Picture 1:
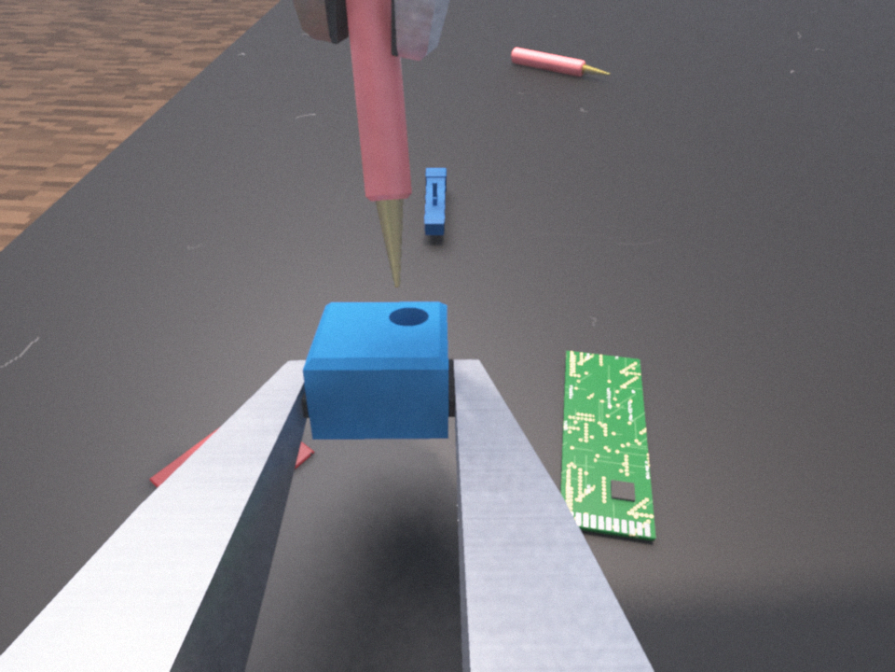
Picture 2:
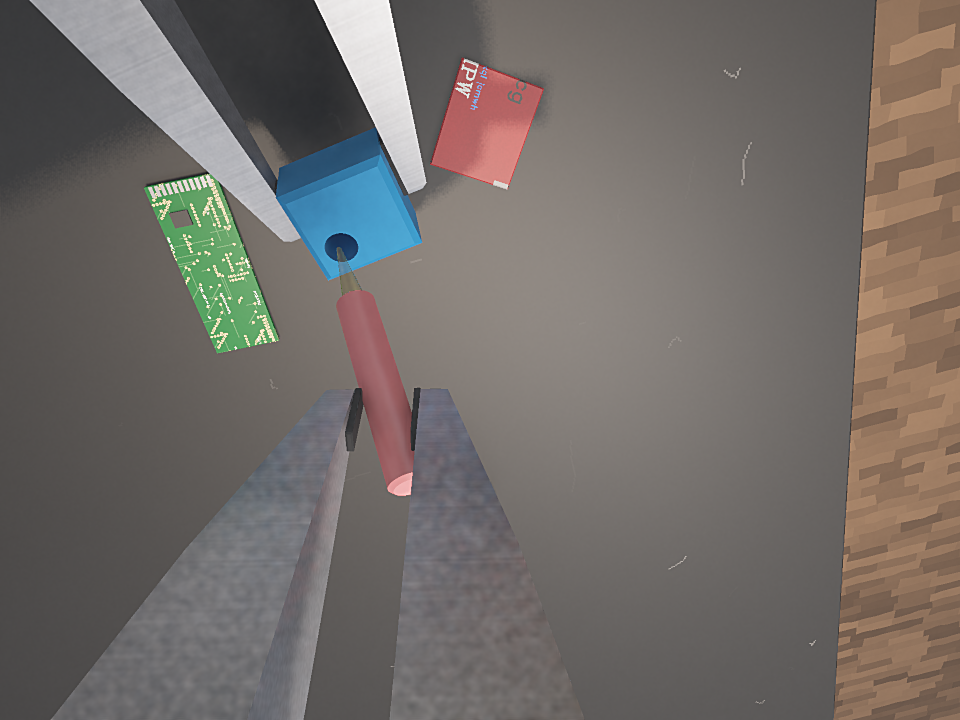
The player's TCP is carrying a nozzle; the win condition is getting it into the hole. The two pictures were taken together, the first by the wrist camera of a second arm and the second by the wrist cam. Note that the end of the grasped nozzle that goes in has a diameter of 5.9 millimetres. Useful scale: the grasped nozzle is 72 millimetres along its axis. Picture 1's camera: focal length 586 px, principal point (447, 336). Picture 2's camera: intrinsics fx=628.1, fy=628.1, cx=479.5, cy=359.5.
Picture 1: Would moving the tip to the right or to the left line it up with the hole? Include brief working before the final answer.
Tip at (397, 286), hole at (408, 316)
Gap along the axis ≈ 10.6 mm
Pushed straight in, it lands at (399, 328)
Its miss has a component of 10.0 px to the left
Scale that way ≈ 4.27 px/mm
Offset = 10.0 / 4.27 = 2.3 mm
Answer: Right
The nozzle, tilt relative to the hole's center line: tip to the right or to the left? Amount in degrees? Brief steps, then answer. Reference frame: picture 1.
Tip at (397, 286)
50 mm back along its center line: (374, 41)
If it were straight, that would be at (385, 32)
The difference has a component of 13.1 px to the left
At about 5.29 px/mm, that's 13.1 / 5.29 = 2.5 mm
Its tail end leans asin(2.5 / 50) = 3° that way, so its tip points to the right
Answer: Right, 3°
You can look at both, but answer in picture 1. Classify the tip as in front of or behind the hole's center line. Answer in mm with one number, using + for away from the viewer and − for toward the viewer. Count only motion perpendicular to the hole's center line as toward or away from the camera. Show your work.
Picture 1: tip at (397, 286), hole at (408, 316)
Picture 2: tip at (338, 248), hole at (341, 247)
Let g be the gap along the axis, d the offset away from picture 1's camera, and s the offset to the right in picture 1
s ≈ -2.3 mm
In picture 1 it looks 6.6 mm out along the axis: 0.88 g + 0.47 d = 6.6
In picture 2 it looks -0.8 mm across the axis (right is positive): 0.49 d - 0.87 s = -0.8
Solving: g = 10.6 mm, d = -5.7 mm
Answer: -5.7
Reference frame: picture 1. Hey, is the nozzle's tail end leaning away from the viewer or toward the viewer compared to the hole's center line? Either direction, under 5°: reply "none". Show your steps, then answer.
If it were straight, the nozzle would be seen about 65° from end-on
It's seen about 82° from end-on
Its tail end leans 82 - 65 = 17° away from the viewer, so its tip points toward the viewer
Answer: Away
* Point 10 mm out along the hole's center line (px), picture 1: (407, 278)
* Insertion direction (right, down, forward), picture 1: [0.00, 0.86, 0.50]
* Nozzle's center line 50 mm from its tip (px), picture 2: (385, 402)
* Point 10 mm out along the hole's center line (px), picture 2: (342, 266)
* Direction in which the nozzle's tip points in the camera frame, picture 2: [-0.33, -0.79, 0.51]
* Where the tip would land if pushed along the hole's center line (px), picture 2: (338, 228)
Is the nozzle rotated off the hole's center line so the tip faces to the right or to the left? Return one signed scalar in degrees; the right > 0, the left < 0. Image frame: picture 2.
-11
